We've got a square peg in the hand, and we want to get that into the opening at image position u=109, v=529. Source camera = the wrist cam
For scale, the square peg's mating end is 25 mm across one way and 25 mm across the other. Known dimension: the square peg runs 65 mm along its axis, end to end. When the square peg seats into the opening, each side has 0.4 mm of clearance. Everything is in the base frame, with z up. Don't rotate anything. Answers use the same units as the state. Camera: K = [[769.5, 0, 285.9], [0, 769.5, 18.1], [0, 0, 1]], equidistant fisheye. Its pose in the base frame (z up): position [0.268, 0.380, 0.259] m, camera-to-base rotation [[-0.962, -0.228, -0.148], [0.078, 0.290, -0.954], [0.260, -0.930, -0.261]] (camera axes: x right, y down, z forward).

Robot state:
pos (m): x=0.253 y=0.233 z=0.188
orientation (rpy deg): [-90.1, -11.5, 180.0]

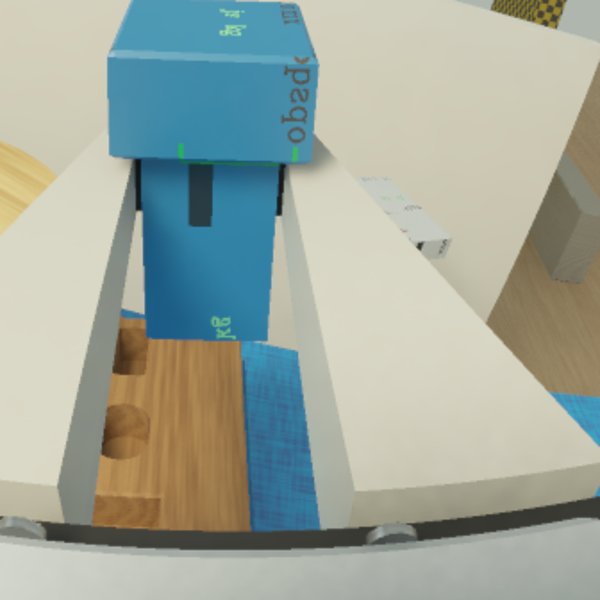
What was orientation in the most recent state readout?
[-90.1, -11.5, 180.0]

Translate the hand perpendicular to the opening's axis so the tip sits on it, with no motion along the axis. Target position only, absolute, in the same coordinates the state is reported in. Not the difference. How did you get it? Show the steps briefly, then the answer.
Now at x=0.253 y=0.233 z=0.188
Move by x=0.025 y=0.011 z=-0.005
x: 0.253 + 0.025 = 0.278
y: 0.233 + 0.011 = 0.244
z: 0.188 - 0.005 = 0.183
=> x=0.278 y=0.244 z=0.183

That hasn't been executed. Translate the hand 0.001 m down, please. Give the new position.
x=0.253 y=0.233 z=0.187
